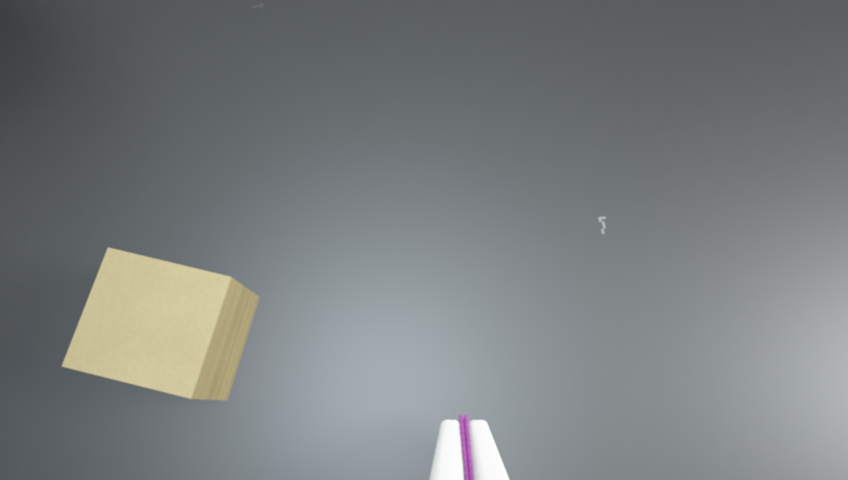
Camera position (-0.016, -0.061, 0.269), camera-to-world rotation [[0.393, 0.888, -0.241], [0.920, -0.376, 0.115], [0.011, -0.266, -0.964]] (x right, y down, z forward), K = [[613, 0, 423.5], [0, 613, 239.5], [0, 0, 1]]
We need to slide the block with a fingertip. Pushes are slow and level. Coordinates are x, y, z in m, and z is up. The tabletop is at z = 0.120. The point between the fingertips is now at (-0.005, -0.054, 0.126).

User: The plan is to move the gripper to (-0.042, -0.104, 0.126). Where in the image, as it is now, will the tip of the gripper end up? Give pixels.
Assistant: (196, 379)

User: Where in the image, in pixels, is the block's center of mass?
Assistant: (170, 328)

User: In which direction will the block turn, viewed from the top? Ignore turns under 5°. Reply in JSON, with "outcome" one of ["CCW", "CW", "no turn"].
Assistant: {"outcome": "CW"}
